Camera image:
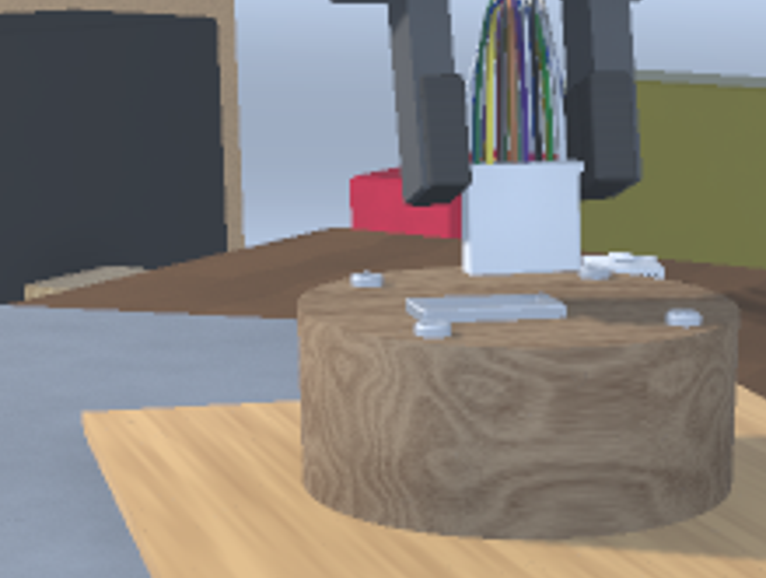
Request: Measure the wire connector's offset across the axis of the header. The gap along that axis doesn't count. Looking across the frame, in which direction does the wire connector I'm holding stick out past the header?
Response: To the right.

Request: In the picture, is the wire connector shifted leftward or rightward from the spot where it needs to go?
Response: It's shifted rightward.

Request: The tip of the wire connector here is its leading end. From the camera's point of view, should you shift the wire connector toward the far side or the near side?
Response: The near side

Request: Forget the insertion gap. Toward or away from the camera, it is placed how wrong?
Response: Too far away from the camera

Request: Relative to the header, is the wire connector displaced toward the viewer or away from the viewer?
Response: Away from the viewer
